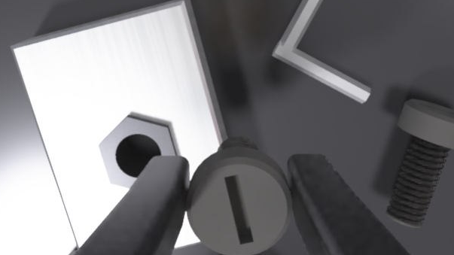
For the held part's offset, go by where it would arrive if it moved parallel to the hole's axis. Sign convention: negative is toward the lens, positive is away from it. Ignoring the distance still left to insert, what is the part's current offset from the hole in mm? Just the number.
-10.2

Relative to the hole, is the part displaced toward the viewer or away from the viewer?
Toward the viewer

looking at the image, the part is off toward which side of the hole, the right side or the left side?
the right side

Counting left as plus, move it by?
26.7 mm
